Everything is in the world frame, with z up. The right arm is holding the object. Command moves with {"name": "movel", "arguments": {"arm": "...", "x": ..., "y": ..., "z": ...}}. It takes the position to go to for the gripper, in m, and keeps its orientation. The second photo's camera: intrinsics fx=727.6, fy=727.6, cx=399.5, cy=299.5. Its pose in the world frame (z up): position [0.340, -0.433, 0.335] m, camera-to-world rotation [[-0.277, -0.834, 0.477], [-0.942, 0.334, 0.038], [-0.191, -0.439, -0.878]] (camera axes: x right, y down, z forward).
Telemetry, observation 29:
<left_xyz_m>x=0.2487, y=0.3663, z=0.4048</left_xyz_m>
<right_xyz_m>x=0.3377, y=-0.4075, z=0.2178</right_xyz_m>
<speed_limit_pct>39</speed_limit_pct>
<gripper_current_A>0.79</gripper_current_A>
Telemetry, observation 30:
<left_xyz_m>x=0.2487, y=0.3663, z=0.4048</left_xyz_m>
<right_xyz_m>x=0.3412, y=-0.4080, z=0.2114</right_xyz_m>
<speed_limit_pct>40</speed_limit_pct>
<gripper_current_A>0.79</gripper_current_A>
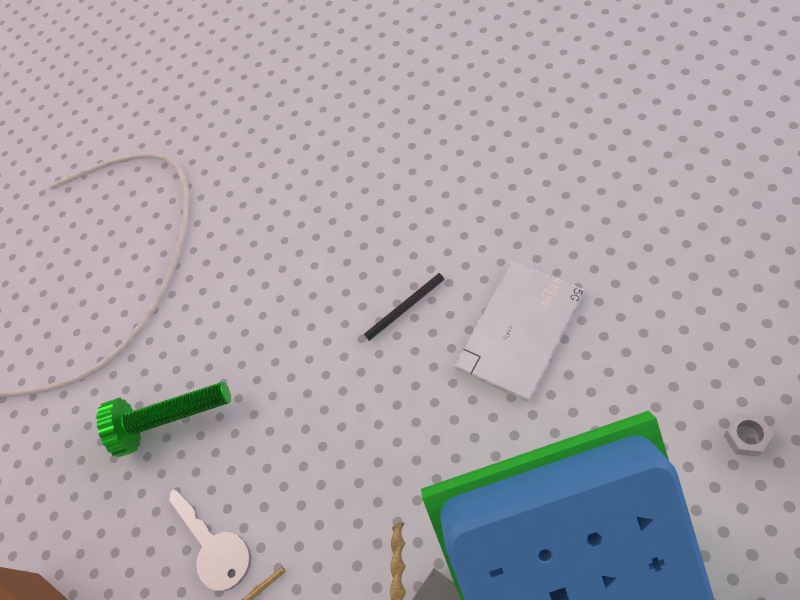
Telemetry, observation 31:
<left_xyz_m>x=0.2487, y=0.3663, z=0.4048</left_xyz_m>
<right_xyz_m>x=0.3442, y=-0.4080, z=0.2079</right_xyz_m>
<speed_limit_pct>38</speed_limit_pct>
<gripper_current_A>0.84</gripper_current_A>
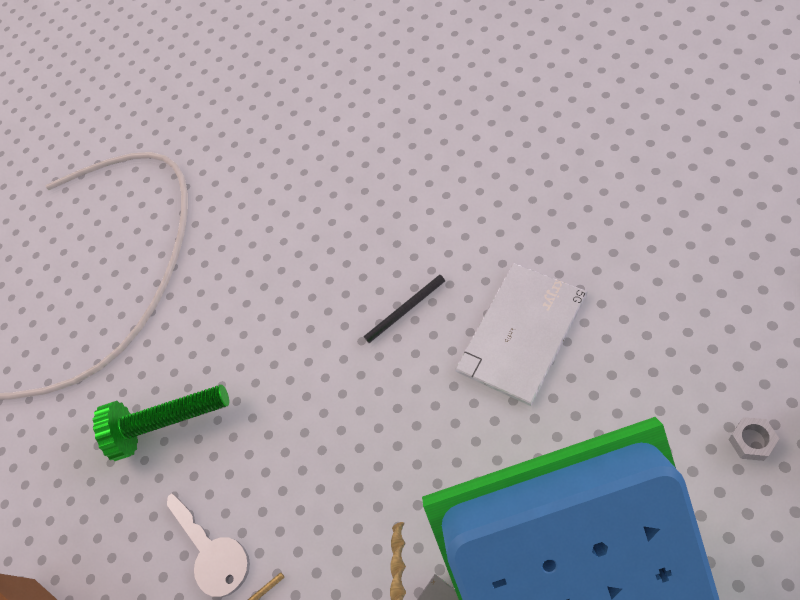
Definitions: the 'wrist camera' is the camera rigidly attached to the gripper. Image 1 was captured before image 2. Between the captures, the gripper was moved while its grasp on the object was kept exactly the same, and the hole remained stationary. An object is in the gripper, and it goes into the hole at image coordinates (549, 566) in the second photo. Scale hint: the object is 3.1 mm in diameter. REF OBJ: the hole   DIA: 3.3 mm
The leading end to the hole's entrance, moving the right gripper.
{"name": "movel", "arguments": {"arm": "right", "x": 0.3302, "y": -0.4364, "z": 0.1765}}
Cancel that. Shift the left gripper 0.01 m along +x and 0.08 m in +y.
{"name": "movel", "arguments": {"arm": "left", "x": 0.2587, "y": 0.4463, "z": 0.4048}}
